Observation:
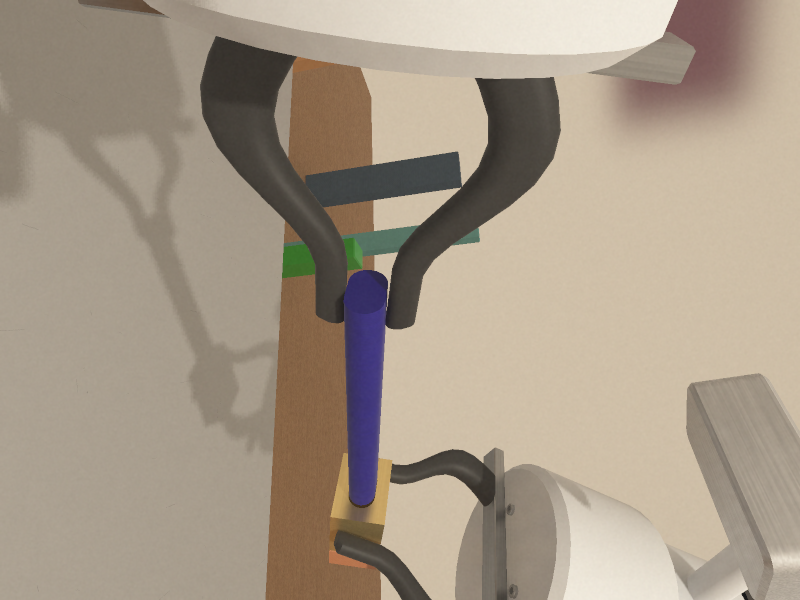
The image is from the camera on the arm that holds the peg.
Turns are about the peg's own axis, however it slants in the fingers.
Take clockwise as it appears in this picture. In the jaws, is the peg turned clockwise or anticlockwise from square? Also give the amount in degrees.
3° clockwise
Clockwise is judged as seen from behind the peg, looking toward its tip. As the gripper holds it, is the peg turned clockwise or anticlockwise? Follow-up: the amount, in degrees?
3° clockwise
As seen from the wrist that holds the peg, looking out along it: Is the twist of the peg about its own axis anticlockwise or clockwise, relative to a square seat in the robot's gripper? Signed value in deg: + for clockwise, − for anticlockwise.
3
